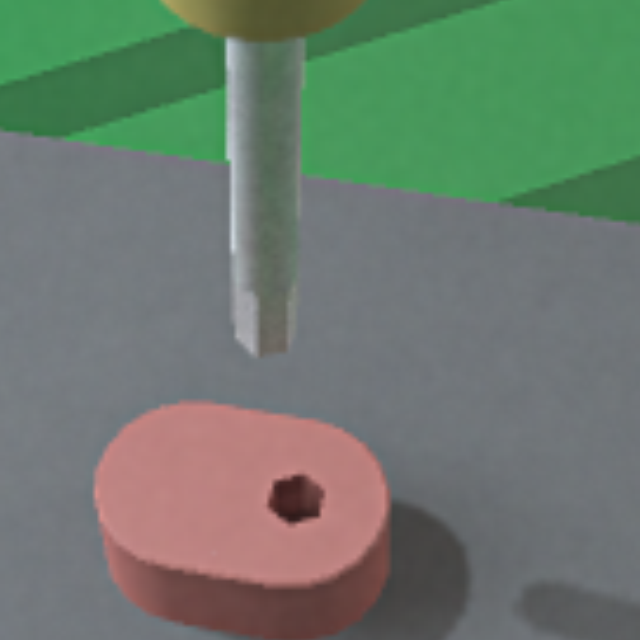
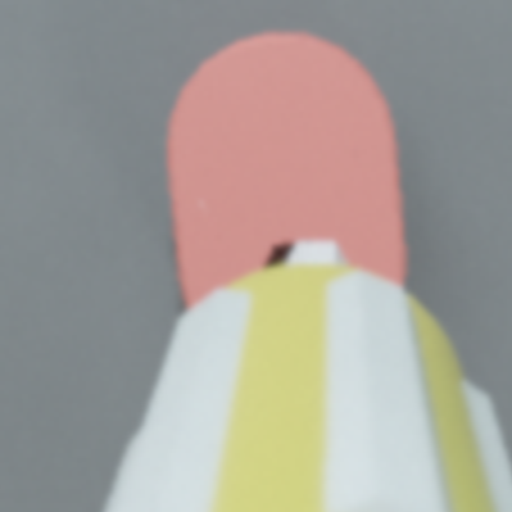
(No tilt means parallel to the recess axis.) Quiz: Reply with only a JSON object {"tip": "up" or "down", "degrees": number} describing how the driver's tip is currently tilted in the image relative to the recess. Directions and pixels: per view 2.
{"tip": "up", "degrees": 2}
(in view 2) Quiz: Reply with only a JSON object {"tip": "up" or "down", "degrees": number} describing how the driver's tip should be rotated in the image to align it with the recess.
{"tip": "down", "degrees": 2}
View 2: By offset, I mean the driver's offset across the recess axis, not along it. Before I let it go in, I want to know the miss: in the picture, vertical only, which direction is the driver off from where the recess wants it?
Up
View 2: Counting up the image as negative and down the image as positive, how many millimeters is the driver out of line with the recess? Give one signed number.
-2.9 mm
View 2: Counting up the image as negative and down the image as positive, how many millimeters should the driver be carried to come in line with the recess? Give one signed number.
+2.9 mm
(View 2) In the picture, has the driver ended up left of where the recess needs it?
No
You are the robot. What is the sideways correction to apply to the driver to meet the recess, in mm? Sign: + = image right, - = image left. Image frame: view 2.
-2.1 mm
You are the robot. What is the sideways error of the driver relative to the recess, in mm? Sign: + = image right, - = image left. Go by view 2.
+2.1 mm
